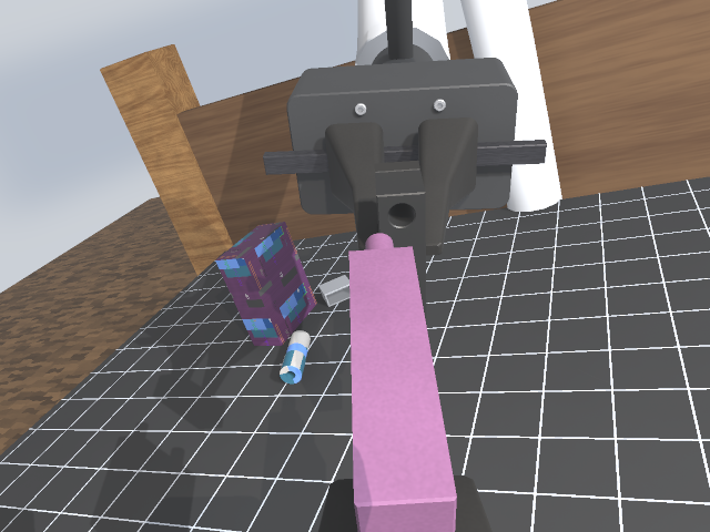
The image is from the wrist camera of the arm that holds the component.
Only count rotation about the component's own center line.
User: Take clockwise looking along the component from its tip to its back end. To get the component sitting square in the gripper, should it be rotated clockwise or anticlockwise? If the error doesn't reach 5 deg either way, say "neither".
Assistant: neither
